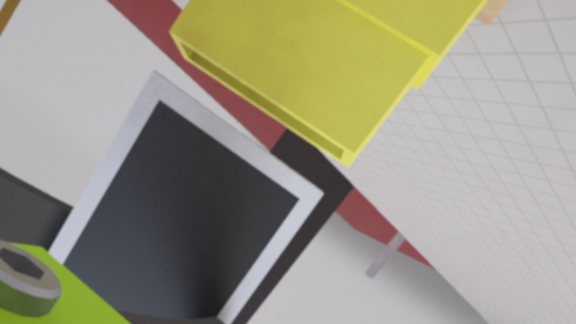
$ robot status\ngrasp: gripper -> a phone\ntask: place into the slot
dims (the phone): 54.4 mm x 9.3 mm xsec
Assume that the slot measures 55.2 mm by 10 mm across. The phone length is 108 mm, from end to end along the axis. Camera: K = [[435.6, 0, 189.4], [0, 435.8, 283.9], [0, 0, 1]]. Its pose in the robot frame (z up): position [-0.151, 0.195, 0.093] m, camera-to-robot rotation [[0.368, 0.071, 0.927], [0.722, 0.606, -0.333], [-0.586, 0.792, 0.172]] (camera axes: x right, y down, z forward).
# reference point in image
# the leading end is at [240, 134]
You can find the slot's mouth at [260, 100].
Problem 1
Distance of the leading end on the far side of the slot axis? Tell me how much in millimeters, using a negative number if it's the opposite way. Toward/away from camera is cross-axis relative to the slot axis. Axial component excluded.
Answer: -8.3
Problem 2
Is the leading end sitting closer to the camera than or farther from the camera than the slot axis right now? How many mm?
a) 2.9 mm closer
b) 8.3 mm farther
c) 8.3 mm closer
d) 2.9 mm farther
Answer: c
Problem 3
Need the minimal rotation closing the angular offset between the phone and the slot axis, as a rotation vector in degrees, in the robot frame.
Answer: [1, -3, 0]
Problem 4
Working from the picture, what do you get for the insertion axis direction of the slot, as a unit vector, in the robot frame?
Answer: [0.00, 0.00, -1.00]
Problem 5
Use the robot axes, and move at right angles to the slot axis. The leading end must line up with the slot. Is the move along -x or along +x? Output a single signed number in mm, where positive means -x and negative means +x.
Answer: -7.0
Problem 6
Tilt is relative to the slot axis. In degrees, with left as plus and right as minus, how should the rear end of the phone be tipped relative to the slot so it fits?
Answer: +2.7°
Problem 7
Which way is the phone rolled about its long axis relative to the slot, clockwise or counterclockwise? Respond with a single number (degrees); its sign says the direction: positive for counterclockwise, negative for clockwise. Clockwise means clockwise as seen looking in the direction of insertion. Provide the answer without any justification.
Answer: -26.5
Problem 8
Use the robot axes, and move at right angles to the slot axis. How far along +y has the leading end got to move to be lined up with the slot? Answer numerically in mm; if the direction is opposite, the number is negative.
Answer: -4.6
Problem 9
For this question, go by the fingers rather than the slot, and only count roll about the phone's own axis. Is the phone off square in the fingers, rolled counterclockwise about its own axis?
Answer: No
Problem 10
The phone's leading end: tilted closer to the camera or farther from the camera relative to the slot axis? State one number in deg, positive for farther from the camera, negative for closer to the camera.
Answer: -2.4
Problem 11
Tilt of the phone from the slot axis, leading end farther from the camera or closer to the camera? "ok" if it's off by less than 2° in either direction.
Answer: Closer
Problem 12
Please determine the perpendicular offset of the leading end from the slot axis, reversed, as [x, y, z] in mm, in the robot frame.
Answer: [7.0, -4.6, 0.0]
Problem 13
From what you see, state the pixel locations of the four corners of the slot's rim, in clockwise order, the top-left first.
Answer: [179, 41], [344, 150], [340, 160], [188, 58]
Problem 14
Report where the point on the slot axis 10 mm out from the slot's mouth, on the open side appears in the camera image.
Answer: [238, 131]
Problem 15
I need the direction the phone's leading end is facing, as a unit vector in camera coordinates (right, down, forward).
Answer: [0.55, -0.81, -0.22]
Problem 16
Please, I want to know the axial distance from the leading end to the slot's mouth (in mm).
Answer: 11.7
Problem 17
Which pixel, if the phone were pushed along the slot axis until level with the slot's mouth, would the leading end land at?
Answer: [267, 96]
